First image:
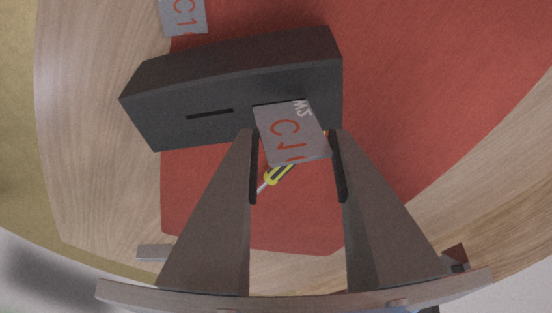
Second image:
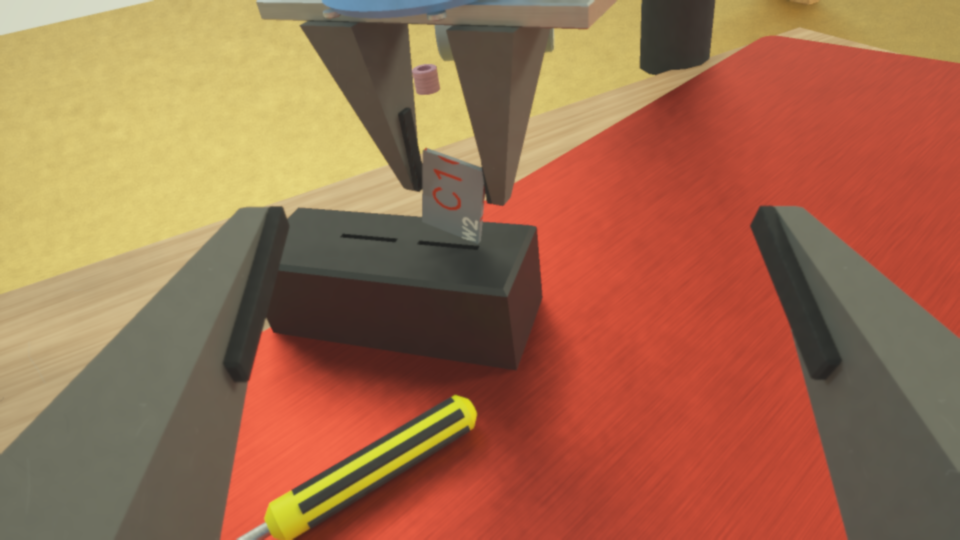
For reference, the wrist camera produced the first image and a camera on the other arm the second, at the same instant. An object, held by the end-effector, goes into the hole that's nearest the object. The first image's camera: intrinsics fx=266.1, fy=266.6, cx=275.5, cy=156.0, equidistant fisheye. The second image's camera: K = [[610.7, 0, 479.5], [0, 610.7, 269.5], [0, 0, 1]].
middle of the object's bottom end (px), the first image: (280, 104)
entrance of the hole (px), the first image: (278, 103)
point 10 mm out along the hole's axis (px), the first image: (279, 118)
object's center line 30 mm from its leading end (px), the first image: (300, 156)
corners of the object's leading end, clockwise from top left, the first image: (252, 106), (306, 99), (306, 102), (252, 110)
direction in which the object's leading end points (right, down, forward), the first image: [-0.23, -0.75, 0.62]
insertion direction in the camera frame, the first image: [-0.01, -0.77, 0.64]
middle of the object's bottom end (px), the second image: (451, 231)
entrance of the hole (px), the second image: (447, 245)
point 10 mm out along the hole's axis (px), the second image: (443, 223)
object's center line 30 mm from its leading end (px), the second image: (454, 164)
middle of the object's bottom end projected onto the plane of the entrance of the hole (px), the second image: (452, 240)
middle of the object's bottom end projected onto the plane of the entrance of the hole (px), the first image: (279, 98)
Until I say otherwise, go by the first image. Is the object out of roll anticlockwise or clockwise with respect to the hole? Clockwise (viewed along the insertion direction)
clockwise
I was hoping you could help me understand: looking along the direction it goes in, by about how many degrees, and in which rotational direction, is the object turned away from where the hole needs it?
10° clockwise
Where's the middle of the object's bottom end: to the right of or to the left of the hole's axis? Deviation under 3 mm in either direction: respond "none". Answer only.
none
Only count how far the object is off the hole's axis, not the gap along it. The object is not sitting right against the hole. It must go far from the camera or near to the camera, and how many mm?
Far from the camera, by 2.9 mm.
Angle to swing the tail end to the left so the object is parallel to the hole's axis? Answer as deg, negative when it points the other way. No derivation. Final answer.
13
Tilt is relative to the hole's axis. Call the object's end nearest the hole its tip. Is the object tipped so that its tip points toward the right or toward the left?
Its tip points toward the left.
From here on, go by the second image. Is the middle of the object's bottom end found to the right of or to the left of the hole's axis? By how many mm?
right, 2.1 mm
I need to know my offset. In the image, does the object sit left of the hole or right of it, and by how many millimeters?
Right of it, 2.1 mm
